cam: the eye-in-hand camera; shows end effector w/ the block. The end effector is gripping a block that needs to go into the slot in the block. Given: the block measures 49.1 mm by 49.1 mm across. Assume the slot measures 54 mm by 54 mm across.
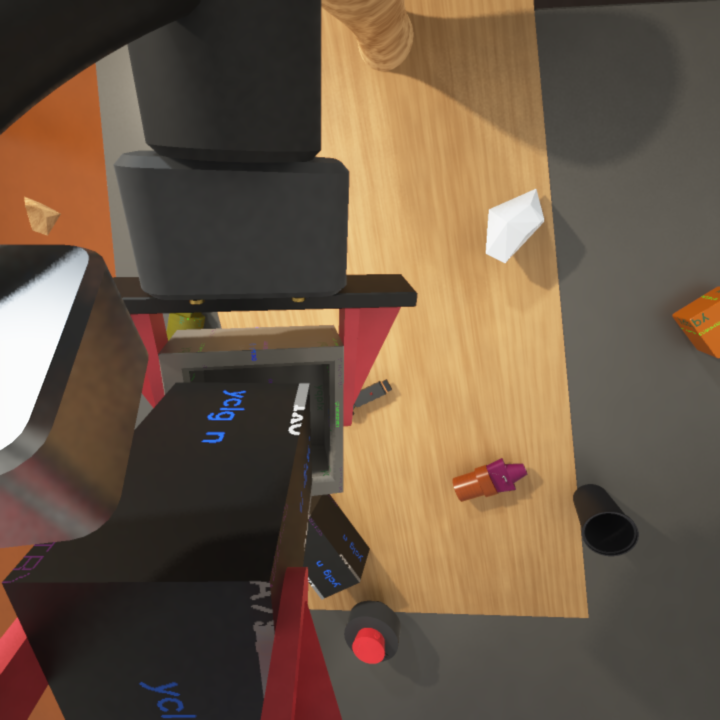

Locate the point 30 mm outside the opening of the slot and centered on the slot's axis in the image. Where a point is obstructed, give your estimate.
[263, 473]
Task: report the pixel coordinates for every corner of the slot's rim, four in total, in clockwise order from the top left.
[187, 372], [330, 365], [331, 477], [204, 490]
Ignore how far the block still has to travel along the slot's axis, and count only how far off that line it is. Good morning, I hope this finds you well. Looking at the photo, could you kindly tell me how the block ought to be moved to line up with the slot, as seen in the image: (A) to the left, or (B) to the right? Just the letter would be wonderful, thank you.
B
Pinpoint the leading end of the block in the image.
[248, 438]
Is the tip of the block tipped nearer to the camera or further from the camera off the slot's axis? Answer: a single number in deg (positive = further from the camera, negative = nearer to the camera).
-4
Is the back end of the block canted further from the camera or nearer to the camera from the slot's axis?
further
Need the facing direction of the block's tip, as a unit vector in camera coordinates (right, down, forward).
[-0.02, -0.40, 0.92]
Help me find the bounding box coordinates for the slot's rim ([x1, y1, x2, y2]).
[187, 365, 331, 490]
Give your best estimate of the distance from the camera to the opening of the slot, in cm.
17.6 cm
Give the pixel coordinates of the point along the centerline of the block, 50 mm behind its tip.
[208, 540]
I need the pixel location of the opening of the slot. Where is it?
[265, 429]
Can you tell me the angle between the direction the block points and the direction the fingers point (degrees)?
0°
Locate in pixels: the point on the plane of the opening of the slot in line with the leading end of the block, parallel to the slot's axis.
[249, 430]
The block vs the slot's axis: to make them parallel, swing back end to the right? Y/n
yes
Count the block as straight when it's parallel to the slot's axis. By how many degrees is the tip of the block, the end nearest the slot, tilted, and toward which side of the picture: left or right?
9° to the right
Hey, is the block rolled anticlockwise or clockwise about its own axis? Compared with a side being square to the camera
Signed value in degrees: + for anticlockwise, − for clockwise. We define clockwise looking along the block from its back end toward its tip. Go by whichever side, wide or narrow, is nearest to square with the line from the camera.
22
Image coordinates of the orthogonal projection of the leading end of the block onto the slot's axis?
[265, 438]
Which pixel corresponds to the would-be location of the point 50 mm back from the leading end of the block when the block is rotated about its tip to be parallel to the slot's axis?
[237, 531]
